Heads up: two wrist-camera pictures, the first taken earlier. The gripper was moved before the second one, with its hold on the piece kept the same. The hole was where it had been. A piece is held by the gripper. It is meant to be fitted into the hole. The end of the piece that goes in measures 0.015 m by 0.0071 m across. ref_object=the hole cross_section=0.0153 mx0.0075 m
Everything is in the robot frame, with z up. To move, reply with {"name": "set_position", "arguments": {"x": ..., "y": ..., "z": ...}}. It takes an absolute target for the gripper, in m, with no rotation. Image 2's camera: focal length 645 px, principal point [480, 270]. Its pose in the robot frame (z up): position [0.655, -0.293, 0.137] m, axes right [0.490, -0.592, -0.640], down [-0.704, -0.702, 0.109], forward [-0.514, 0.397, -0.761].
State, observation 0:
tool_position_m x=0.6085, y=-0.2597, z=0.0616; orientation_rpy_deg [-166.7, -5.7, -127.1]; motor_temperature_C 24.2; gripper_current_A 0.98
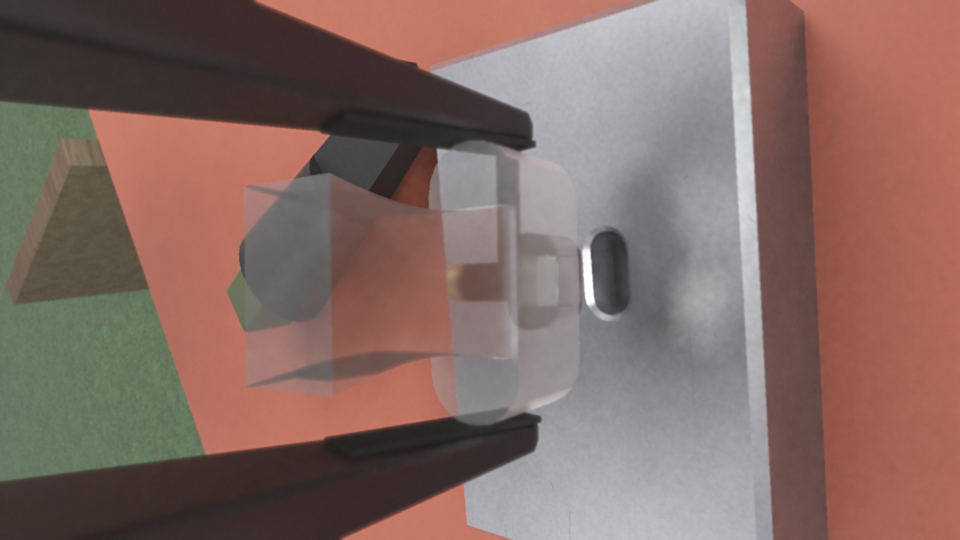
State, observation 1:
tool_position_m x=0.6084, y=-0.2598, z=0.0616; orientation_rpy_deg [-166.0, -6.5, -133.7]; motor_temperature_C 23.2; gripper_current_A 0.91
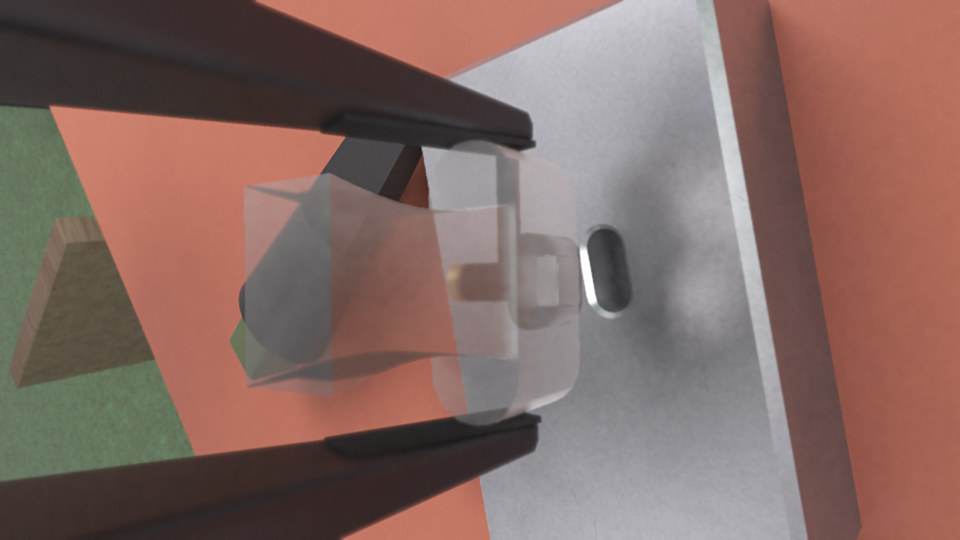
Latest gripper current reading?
0.91 A
